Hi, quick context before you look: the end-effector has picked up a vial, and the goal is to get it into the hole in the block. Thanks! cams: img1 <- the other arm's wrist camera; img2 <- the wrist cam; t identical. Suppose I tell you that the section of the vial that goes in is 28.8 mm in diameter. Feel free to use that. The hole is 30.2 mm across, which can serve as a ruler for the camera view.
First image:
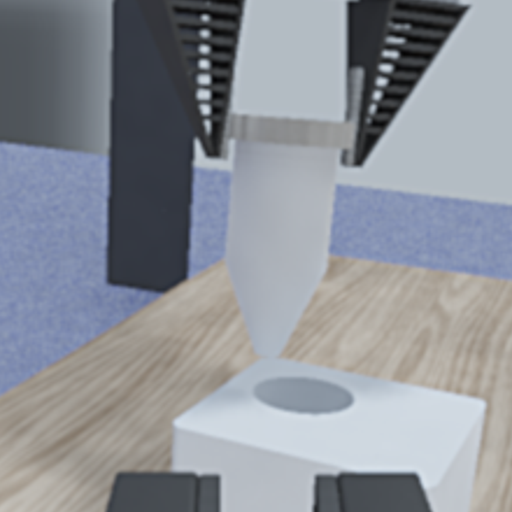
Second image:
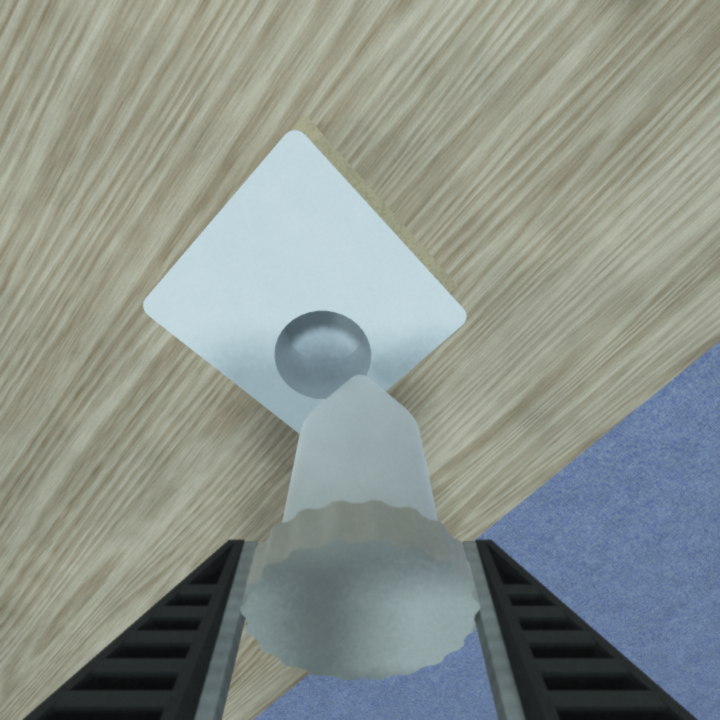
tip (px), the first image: (267, 353)
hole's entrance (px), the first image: (303, 394)
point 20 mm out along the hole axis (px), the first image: (309, 330)
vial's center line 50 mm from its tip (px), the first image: (283, 179)
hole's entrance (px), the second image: (323, 356)
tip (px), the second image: (360, 385)
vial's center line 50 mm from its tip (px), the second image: (360, 527)
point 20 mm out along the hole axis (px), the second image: (320, 386)
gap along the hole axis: 12.2 mm
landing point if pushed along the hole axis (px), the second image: (358, 367)
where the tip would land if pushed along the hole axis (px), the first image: (264, 392)
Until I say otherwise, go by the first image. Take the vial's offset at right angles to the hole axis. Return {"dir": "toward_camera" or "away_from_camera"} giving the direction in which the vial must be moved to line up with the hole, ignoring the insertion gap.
{"dir": "away_from_camera"}
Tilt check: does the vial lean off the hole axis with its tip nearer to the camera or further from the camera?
nearer
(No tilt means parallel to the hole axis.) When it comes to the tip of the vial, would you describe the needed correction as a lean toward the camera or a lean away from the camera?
Away
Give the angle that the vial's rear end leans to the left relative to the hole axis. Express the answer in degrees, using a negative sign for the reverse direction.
-0.6
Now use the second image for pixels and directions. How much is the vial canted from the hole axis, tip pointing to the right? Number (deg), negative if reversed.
2.8
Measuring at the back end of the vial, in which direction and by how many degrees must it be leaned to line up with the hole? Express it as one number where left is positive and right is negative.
-2.8°
